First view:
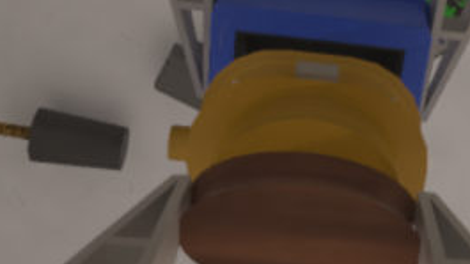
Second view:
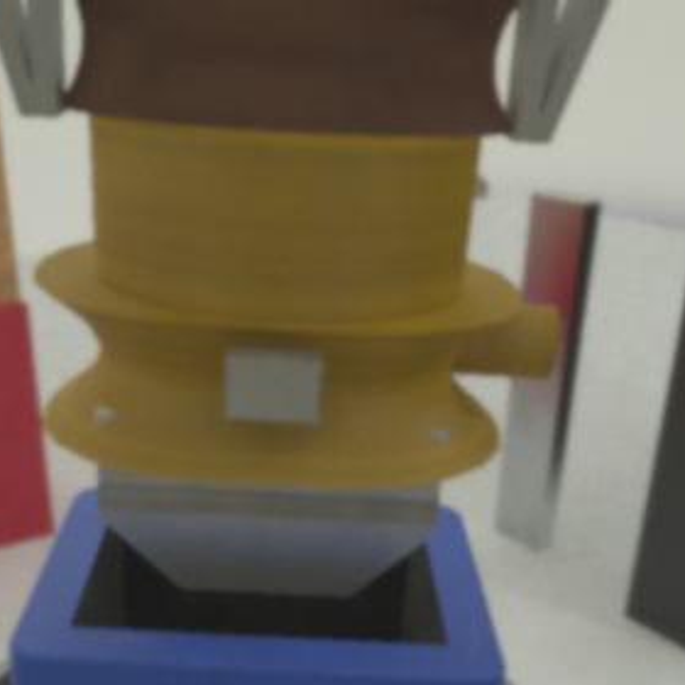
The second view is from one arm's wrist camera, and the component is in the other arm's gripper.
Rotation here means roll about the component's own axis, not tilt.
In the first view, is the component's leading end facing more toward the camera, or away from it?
Away
